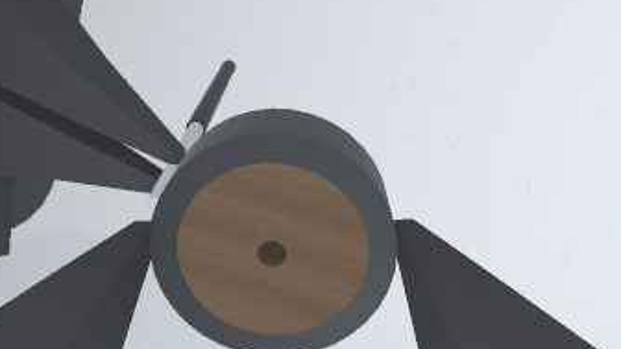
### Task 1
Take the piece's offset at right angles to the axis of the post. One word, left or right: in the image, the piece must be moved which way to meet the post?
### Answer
left

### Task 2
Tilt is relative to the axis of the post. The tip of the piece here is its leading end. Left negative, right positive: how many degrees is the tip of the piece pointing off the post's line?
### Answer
2°

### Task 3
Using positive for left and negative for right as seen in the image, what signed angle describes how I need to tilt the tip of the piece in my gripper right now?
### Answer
2°

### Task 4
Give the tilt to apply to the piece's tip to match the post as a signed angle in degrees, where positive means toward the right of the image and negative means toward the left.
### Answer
-2°
